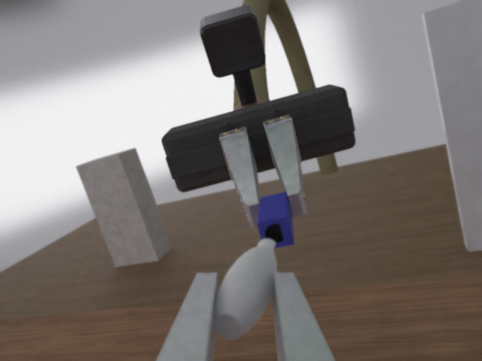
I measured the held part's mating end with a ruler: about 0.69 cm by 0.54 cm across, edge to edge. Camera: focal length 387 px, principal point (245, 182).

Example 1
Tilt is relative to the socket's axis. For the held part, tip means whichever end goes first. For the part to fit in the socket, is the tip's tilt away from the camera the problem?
No

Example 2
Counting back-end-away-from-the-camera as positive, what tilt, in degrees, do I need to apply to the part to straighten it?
-3.4 degrees

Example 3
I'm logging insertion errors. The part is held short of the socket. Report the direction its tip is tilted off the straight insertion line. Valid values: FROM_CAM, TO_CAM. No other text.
TO_CAM

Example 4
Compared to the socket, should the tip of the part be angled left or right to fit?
Left.

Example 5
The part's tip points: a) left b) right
b

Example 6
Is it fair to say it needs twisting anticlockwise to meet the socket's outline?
Yes

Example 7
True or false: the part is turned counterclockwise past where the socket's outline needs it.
False

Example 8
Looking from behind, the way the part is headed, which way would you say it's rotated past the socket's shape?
Clockwise.

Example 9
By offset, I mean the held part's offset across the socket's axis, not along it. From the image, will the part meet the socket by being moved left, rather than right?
No

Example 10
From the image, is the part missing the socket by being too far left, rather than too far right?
Yes

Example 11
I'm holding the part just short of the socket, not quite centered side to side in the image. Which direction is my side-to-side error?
Leftward.

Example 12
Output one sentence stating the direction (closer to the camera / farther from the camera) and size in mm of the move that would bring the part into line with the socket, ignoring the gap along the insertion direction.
Move it 1 mm closer to the camera.
